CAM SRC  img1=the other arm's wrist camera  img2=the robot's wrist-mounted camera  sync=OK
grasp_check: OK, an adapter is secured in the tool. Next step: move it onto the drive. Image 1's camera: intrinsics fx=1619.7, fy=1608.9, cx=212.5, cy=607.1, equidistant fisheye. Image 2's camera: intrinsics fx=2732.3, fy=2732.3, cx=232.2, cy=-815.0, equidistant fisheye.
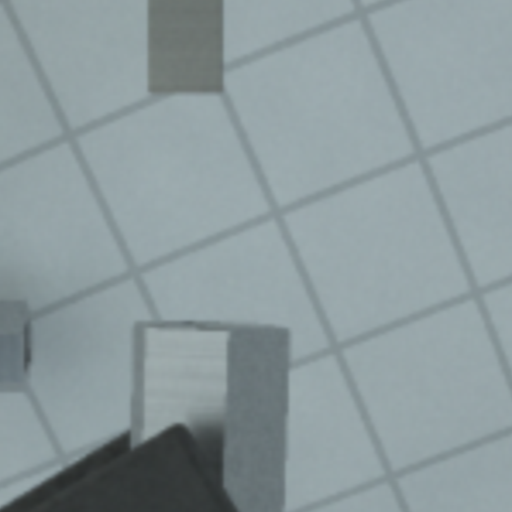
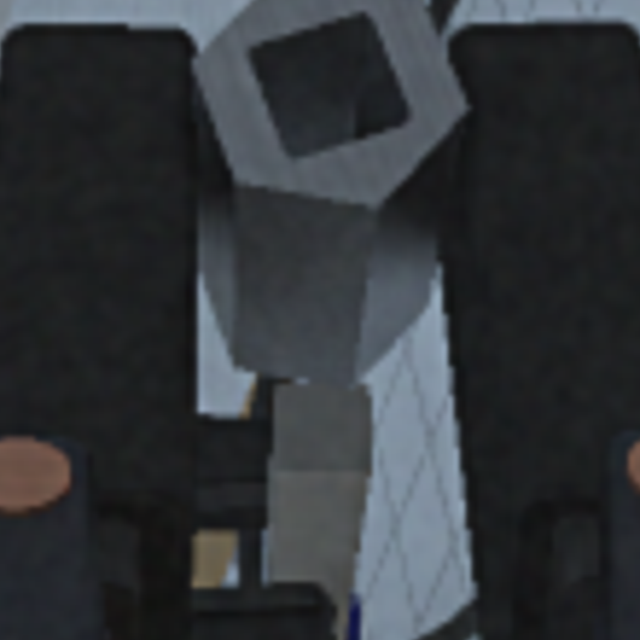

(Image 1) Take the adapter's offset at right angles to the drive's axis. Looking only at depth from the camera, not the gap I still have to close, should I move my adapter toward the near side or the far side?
Toward the far side.

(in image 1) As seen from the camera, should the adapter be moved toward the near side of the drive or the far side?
far

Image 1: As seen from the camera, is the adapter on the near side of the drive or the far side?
near

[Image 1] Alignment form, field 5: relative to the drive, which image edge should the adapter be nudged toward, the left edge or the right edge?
Left edge

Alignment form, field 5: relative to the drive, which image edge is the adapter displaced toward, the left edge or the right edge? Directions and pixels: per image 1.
Right edge

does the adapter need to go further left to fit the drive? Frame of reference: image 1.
yes
